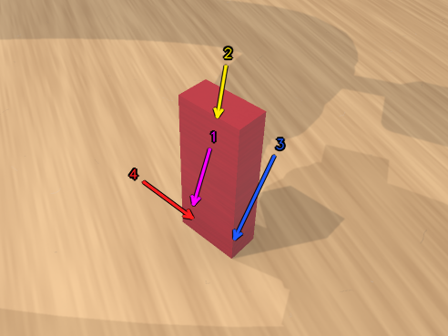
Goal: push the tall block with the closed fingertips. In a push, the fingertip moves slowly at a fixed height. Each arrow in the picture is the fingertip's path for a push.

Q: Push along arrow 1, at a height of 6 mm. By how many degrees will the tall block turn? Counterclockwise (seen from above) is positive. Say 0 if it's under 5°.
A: 18
